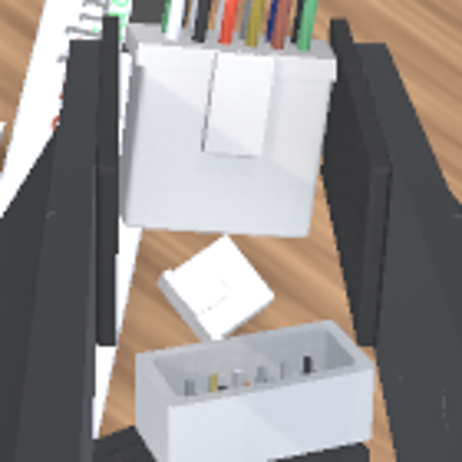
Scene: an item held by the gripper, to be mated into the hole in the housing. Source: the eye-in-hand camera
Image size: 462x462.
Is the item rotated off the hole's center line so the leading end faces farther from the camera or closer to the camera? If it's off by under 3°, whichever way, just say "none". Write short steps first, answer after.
Leading end at x=210, y=220
10 mm back along its center line: x=224, y=121
If it were straight, that would be at x=210, y=123
The difference has a component of 3.7 px farther from the camera
At about 3.85 px/mm, that's 3.7 / 3.85 = 1.0 mm
Its back end leans asin(1.0 / 10) = 6° that way, so its leading end points closer to the camera
So: Closer

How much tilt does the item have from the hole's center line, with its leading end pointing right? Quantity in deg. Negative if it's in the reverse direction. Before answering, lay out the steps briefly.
Leading end at x=210, y=220
10 mm back along its center line: x=224, y=121
If it were straight, that would be at x=210, y=123
The difference has a component of 13.8 px right
At about 10.62 px/mm, that's 13.8 / 10.62 = 1.3 mm
Its back end leans asin(1.3 / 10) = 7° that way, so its leading end points left
So: -7

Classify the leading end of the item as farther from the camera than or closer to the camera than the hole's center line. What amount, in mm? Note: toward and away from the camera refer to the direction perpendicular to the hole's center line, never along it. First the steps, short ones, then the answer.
Leading end at x=210, y=220, hole at x=254, y=361
Gap along the axis ≈ 13.6 mm
Pushed straight in, it lands at x=209, y=345
Its miss has a component of 16.4 px farther from the camera
Scale that way ≈ 4.91 px/mm
Offset = 16.4 / 4.91 = 3.3 mm
So: 3.3 mm farther

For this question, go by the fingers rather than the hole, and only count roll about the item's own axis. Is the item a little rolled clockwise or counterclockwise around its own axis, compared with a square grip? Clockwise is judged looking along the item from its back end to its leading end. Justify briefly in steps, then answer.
Across its leading end, its midline runs from x=117, y=214 to x=300, y=226
Square in the fingers, that would run from x=116, y=210 to x=302, y=230
So it's rolled about 8° counterclockwise
So: Counterclockwise

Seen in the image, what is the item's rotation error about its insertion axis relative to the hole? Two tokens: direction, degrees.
clockwise 10

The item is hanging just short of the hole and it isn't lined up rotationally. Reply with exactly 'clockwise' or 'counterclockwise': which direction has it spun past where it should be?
clockwise

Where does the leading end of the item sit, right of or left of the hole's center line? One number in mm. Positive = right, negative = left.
-4.4

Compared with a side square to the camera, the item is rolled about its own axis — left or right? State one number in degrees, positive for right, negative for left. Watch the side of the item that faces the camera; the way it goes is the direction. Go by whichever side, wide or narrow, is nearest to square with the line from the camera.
13

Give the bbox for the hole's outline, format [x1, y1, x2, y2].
[150, 327, 359, 398]

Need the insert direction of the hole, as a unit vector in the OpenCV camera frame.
[0.01, 0.94, 0.34]

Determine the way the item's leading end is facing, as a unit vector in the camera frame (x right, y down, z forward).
[-0.12, 0.96, 0.25]
